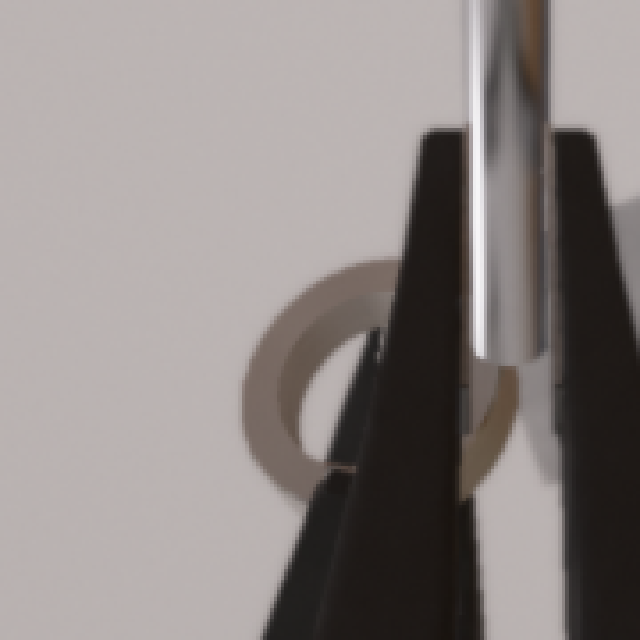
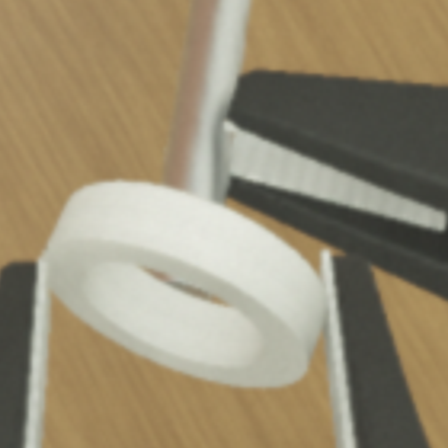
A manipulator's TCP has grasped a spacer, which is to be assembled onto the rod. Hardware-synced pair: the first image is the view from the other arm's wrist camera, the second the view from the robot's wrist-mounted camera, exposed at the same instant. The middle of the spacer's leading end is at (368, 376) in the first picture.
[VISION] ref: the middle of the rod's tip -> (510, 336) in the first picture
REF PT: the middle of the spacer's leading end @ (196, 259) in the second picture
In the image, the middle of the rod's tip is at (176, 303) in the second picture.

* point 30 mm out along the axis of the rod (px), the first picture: (514, 565)
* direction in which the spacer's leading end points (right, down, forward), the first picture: [-0.27, -0.66, -0.70]
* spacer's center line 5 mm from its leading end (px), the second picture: (174, 310)
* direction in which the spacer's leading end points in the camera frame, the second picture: [0.37, -0.79, 0.49]
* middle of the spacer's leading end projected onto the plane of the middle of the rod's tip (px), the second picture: (201, 221)
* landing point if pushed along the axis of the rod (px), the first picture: (365, 342)
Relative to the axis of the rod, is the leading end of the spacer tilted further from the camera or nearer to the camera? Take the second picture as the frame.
nearer
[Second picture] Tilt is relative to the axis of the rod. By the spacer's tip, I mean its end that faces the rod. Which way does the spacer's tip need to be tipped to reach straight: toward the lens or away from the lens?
Away from the lens, by 14°.
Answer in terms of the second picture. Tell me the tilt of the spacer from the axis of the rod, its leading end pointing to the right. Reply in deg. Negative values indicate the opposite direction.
14
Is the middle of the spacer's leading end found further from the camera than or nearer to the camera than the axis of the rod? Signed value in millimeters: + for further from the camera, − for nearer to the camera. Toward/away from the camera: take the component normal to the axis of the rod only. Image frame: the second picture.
-12.2
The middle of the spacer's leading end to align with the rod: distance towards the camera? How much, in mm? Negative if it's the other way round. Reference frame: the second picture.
-12.2
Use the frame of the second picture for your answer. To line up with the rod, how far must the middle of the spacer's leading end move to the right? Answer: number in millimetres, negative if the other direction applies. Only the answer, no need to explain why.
-1.2
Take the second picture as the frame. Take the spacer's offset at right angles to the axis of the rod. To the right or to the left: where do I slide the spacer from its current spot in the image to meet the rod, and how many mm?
To the left, 1.2 mm
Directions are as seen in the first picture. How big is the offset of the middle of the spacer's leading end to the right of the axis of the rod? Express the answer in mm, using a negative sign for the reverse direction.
-12.2
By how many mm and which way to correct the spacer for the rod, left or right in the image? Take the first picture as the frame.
12.2 mm right
